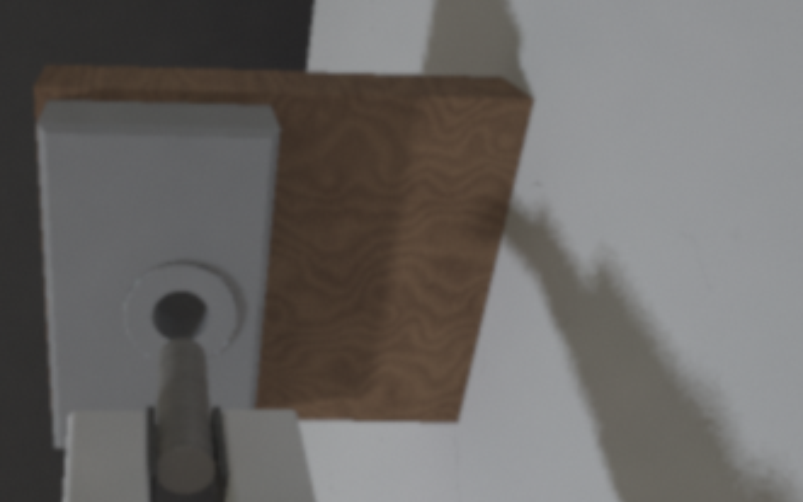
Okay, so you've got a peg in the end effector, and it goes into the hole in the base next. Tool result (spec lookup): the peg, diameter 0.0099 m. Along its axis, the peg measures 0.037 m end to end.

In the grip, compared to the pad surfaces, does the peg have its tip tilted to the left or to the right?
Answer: Right

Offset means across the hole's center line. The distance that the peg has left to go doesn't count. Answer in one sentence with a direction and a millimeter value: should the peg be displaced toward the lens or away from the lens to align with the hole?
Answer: It should be displaced 1.1 mm away from the lens.

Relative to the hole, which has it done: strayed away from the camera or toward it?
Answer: toward
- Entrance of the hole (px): (180, 316)
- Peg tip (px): (182, 359)
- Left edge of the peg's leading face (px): (157, 360)
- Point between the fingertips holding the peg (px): (182, 424)
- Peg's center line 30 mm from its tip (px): (184, 445)
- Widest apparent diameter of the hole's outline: 57 px
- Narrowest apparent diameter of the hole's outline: 51 px
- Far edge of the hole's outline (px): (181, 341)
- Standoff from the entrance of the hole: 21.0 mm
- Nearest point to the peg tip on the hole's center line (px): (182, 364)
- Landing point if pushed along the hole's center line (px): (180, 312)
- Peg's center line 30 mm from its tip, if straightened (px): (184, 446)
